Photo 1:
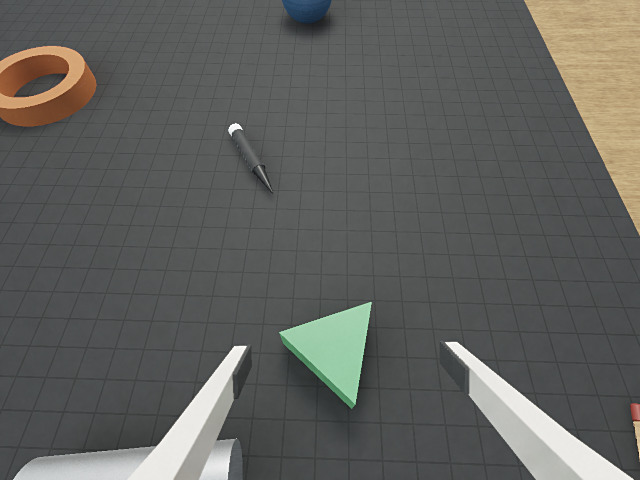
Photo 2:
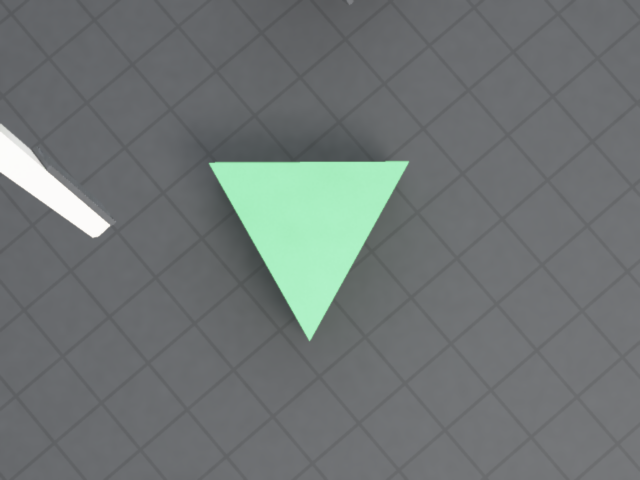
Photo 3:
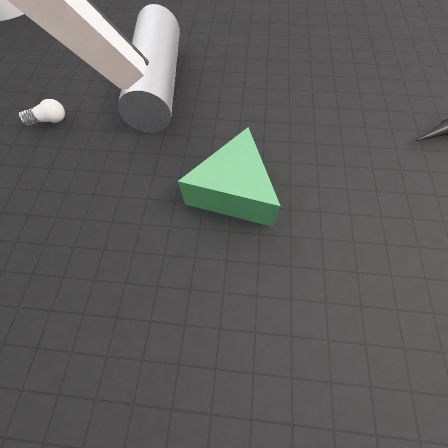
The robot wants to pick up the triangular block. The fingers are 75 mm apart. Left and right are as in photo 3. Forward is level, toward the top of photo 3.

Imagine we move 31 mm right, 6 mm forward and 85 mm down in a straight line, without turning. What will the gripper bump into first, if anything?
Nothing
